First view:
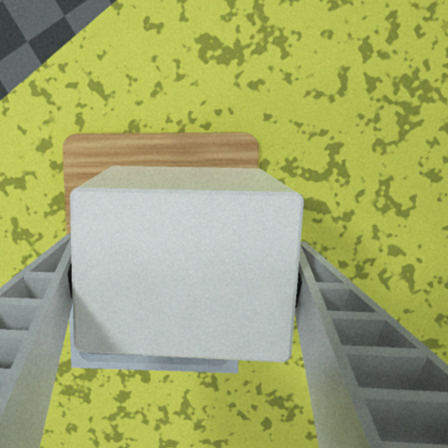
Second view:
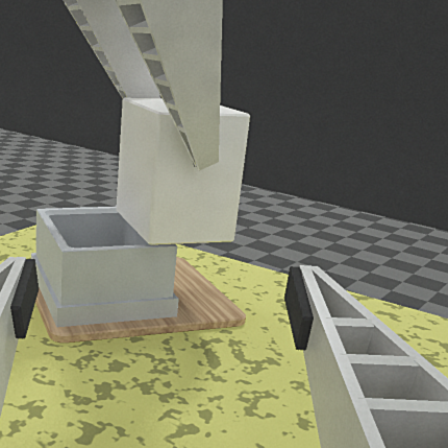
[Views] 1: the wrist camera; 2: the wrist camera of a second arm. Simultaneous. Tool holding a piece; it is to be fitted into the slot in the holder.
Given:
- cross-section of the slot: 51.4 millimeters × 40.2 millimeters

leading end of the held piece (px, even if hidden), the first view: x=183, y=226
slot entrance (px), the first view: x=153, y=306
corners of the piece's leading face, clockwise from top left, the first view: x=111, y=168, x=261, y=170, x=254, y=282, x=111, y=277
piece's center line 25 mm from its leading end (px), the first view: x=183, y=245
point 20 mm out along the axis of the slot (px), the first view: x=148, y=331
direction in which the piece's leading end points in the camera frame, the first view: [0.08, -0.21, 0.97]
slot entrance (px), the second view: x=101, y=225
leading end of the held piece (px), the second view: x=171, y=225
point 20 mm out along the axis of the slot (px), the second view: x=103, y=183
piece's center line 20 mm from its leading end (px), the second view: x=175, y=182
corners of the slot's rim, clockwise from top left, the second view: x=48, y=211, x=126, y=208, x=162, y=242, x=71, y=246
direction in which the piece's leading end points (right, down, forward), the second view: [-0.06, 0.94, 0.32]
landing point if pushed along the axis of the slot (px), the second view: x=171, y=230
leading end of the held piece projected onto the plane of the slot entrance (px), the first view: x=183, y=224

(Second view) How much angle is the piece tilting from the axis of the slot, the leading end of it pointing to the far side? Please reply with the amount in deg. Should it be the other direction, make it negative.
0

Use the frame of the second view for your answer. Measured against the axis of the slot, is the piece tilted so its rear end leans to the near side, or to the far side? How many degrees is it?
0°

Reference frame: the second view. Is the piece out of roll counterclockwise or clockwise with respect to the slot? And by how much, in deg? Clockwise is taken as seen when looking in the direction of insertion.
1° clockwise

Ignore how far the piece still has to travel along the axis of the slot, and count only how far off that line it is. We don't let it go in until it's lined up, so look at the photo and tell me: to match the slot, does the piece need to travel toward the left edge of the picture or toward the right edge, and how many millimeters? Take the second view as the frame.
Toward the left edge, 32 mm

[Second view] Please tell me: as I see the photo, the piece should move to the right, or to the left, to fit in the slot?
To the left
